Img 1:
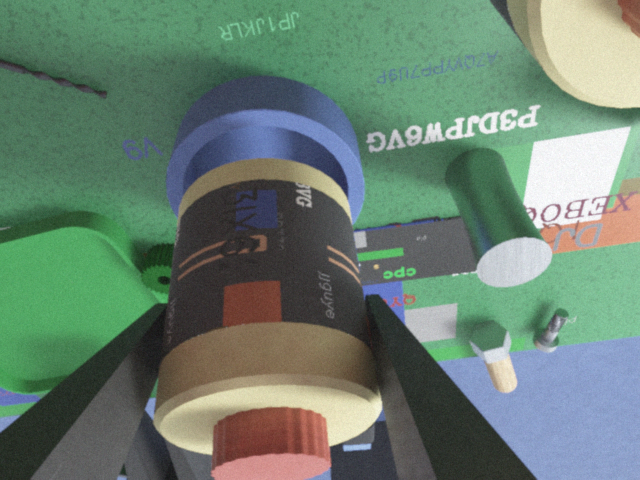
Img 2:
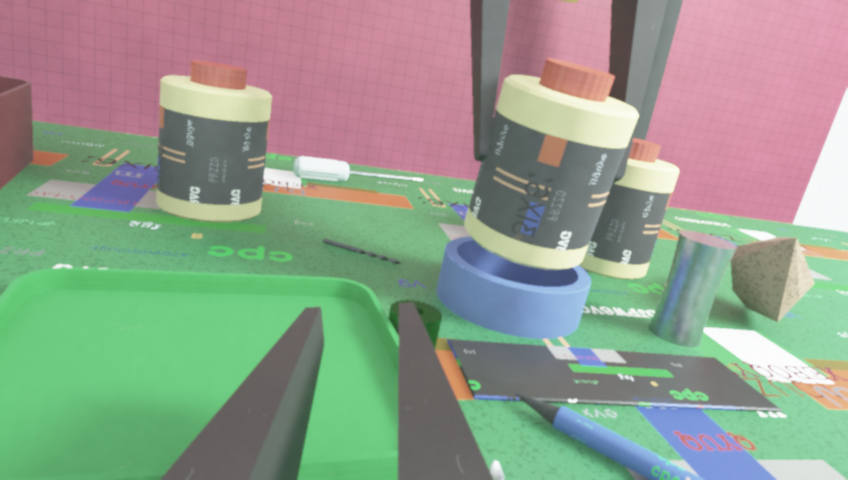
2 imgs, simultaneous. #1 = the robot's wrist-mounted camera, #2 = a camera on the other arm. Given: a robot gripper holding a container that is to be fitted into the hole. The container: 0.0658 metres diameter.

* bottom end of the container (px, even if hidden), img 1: (266, 217)
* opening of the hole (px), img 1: (267, 197)
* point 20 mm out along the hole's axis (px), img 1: (265, 231)
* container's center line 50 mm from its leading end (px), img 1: (268, 331)
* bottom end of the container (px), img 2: (522, 241)
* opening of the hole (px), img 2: (517, 261)
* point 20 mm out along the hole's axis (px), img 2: (525, 226)
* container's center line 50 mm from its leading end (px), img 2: (551, 153)
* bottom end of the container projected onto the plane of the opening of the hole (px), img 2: (517, 261)
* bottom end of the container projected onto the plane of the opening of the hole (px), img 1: (267, 197)
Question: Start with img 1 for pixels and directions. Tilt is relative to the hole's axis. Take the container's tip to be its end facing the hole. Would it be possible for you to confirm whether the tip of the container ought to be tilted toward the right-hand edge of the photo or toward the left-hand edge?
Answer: It ought to be tilted toward the right-hand edge.
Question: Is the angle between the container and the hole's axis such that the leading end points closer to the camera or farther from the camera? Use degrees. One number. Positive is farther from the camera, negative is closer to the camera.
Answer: -6
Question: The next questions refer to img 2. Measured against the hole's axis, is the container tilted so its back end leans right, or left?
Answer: right
